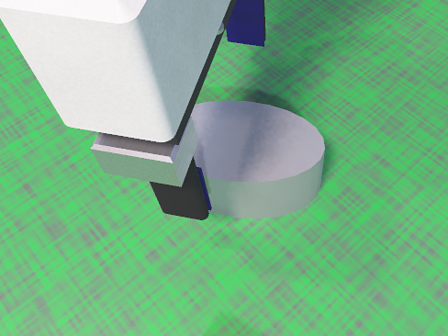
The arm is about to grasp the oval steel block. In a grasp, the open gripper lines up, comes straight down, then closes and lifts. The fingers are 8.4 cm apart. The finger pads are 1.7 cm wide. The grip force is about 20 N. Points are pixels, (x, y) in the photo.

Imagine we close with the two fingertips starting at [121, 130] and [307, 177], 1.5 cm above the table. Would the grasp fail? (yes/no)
yes
